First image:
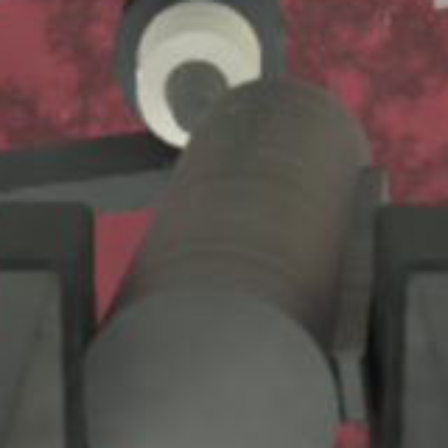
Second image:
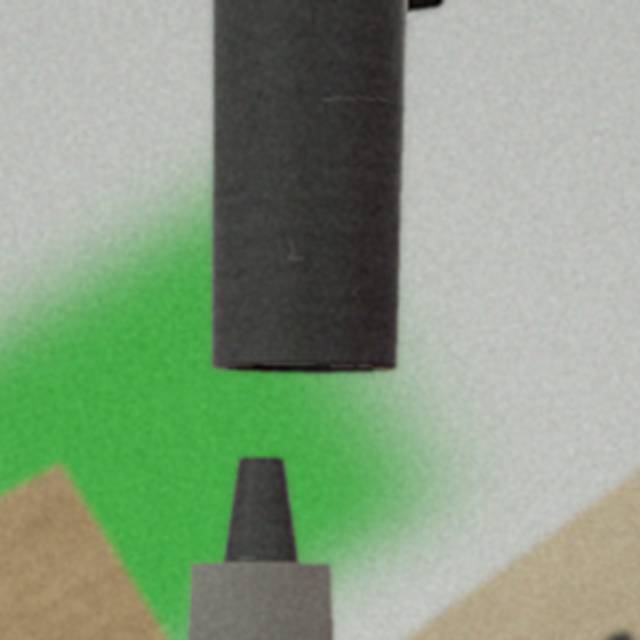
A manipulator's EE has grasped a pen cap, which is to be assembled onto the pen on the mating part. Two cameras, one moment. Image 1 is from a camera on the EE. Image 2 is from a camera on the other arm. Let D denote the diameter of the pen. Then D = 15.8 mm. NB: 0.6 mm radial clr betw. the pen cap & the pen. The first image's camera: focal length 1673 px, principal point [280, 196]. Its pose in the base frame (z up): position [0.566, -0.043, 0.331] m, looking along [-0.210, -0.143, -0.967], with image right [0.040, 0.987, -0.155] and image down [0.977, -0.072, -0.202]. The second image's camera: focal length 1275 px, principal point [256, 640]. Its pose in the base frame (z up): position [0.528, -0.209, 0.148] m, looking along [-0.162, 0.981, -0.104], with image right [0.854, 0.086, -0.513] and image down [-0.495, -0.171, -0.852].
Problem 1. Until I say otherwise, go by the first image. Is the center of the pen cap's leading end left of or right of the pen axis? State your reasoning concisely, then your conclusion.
Leading end at [278, 165], pen at [194, 115]
Gap along the axis ≈ 10.6 mm
Pushed straight on, it lands at [276, 138]
Its miss has a component of 81.8 px right
Scale that way ≈ 8.79 px/mm
Offset = 81.8 / 8.79 = 9.3 mm
So: Right
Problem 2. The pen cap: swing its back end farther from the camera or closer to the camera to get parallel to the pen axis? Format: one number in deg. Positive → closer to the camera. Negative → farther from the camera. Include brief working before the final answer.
If it were straight, the pen cap would be seen about 17° from end-on
It's seen about 20° from end-on
Its back end leans 20 - 17 = 3° farther from the camera, so its leading end points closer to the camera
So: 3
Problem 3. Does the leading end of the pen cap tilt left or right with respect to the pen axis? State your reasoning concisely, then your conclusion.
Leading end at [278, 165]
50 mm back along its center line: [219, 365]
If it were straight, that would be at [293, 347]
The difference has a component of 74.1 px left
At about 12.5 px/mm, that's 74.1 / 12.5 = 5.9 mm
Its back end leans asin(5.9 / 50) = 7° that way, so its leading end points right
So: Right
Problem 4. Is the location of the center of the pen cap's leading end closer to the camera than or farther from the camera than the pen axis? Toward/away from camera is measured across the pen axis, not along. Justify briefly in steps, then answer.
The first image: leading end at [278, 165], pen at [194, 115]
The second image: leading end at [304, 369], pen at [261, 458]
Let g be the gap along the axis, d the offset away from the first image's camera, and s the offset to the right in the first image
s ≈ 9.3 mm
In the first image it looks 4.6 mm out along the axis: 0.26 g + 0.96 d - 0.09 s = 4.6
In the second image it looks 9.6 mm out along the axis: 0.99 g + 0.02 d - 0.11 s = 9.6
Solving: g = 10.7 mm, d = 2.8 mm
So: Farther
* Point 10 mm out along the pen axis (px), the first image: [192, 139]
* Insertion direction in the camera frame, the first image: [-0.02, -0.31, 0.95]
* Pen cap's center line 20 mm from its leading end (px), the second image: [307, 176]
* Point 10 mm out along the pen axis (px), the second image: [261, 359]
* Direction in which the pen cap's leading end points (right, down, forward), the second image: [-0.01, 0.99, 0.16]
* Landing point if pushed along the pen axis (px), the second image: [303, 467]
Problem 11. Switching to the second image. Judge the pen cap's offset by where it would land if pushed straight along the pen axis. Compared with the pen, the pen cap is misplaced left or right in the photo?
Right
